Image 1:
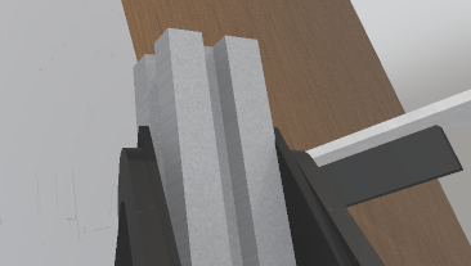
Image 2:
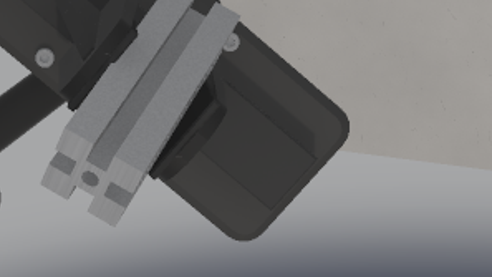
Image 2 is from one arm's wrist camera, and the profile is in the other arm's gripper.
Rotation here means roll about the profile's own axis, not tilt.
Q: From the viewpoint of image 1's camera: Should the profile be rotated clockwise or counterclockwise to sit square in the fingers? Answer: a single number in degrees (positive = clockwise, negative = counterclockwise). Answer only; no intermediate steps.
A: -14
